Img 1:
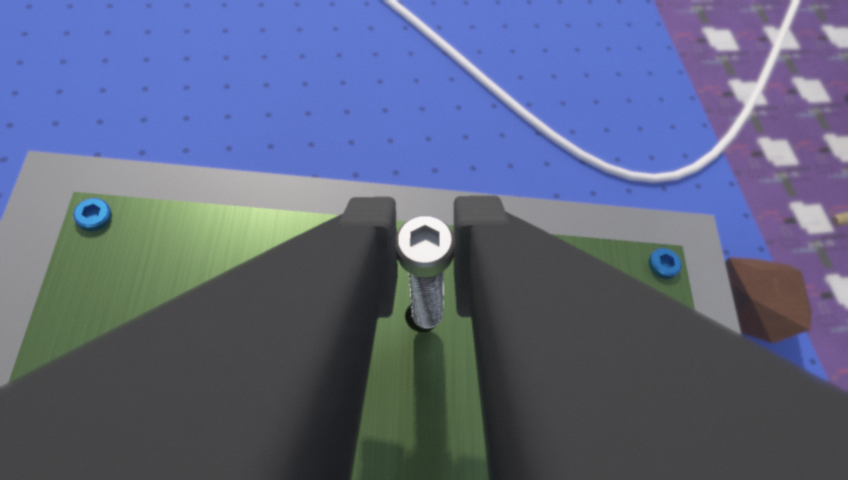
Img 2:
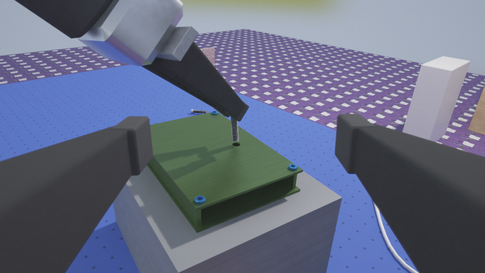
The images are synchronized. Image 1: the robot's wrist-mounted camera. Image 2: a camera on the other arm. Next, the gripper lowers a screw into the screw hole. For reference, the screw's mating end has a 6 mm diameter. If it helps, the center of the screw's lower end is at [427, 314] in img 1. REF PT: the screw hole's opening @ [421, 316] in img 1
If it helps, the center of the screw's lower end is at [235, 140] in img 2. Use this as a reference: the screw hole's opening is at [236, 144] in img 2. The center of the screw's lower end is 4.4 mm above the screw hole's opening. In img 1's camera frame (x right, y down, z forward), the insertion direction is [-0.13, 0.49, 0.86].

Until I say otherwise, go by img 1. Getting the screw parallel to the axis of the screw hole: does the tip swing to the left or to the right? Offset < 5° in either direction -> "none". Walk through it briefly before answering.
Tip at [427, 314]
20 mm back along its center line: [425, 266]
If it were straight, that would be at [444, 267]
The difference has a component of 17.7 px to the left
At about 5.99 px/mm, that's 17.7 / 5.99 = 3.0 mm
Its rear end leans asin(3.0 / 20) = 9° that way, so its tip points to the right
Answer: Left
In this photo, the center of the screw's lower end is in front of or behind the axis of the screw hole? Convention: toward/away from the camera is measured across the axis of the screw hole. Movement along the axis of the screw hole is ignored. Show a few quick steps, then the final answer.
Img 1: tip at [427, 314], screw hole at [421, 316]
Img 2: tip at [235, 140], screw hole at [236, 144]
Let g be the gap along the axis, d the offset away from img 1's camera, and s the offset to the right in img 1
s ≈ 1.0 mm
In img 1 it looks 0.7 mm out along the axis: 0.41 g + 0.91 d - 0.01 s = 0.7
In img 2 it looks 3.3 mm out along the axis: 0.88 g + 0.14 d - 0.45 s = 3.3
Solving: g = 4.5 mm, d = -1.2 mm
Answer: In front
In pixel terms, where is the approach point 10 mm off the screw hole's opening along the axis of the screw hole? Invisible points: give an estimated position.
[428, 295]
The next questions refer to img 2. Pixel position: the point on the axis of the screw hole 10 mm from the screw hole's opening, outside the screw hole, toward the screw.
[236, 133]
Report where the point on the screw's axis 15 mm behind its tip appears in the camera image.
[234, 123]
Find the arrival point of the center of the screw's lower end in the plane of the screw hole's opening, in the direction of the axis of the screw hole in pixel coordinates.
[235, 145]
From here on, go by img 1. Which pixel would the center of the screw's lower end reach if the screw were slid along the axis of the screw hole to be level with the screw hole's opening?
[424, 323]
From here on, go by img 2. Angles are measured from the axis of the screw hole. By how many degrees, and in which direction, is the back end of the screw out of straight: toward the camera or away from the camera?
7°, away from the camera
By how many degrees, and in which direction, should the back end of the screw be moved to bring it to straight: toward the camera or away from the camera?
7°, toward the camera
